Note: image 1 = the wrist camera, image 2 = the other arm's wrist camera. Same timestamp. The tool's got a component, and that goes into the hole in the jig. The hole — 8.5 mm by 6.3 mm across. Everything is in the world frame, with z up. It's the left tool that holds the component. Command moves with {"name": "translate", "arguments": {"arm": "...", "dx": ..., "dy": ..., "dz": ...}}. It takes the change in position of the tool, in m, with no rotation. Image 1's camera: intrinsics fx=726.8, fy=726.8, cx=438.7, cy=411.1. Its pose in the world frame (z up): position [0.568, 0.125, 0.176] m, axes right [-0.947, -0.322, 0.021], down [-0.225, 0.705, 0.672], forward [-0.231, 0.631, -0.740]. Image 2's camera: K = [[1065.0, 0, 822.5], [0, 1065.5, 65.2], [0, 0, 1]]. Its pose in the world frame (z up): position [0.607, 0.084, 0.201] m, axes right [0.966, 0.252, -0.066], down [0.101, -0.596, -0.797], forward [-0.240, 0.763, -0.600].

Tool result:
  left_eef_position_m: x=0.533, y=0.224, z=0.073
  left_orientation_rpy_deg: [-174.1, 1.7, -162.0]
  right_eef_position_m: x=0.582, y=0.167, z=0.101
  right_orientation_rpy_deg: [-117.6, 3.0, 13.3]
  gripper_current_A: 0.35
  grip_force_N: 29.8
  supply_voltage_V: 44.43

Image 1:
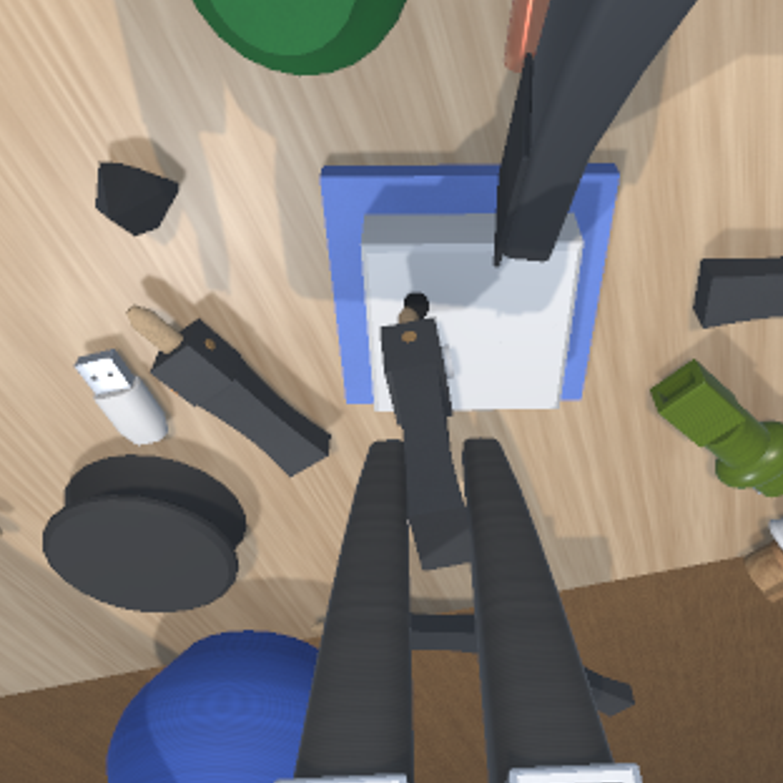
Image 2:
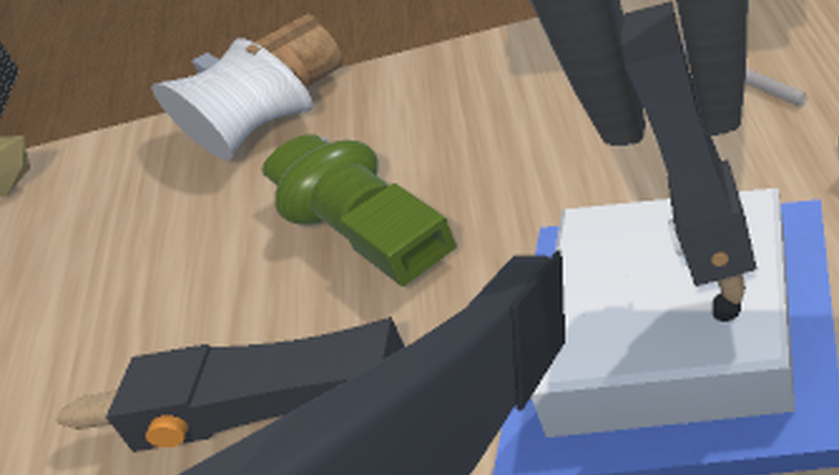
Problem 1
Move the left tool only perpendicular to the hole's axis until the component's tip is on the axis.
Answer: {"name": "translate", "arguments": {"arm": "left", "dx": -0.002, "dy": -0.002, "dz": 0.000}}

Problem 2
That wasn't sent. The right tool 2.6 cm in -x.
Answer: {"name": "translate", "arguments": {"arm": "right", "dx": -0.026, "dy": 0.000, "dz": 0.000}}
